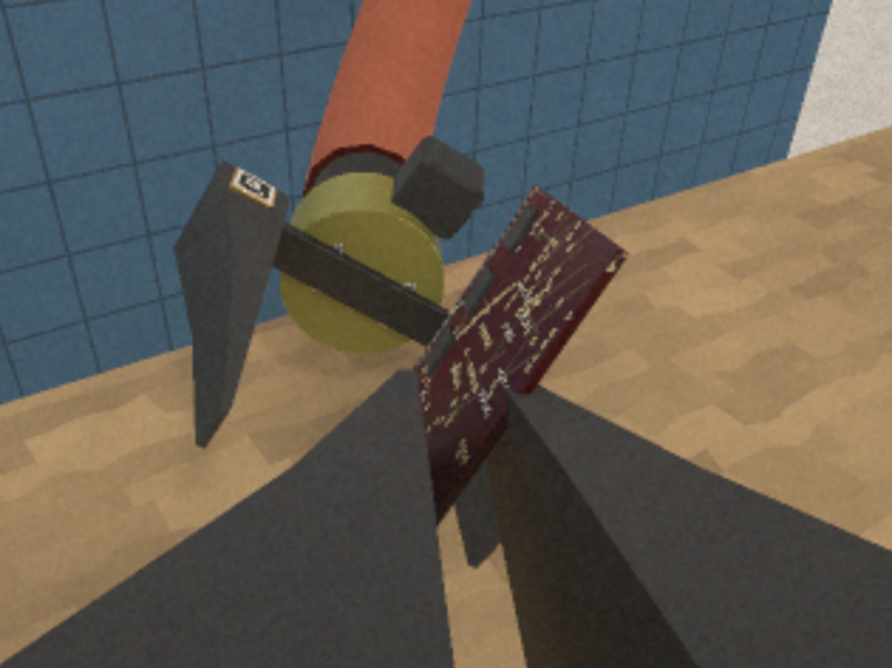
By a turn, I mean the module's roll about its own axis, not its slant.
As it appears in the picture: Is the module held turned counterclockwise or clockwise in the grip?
clockwise
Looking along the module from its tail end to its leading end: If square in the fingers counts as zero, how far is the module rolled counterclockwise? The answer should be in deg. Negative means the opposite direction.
-32
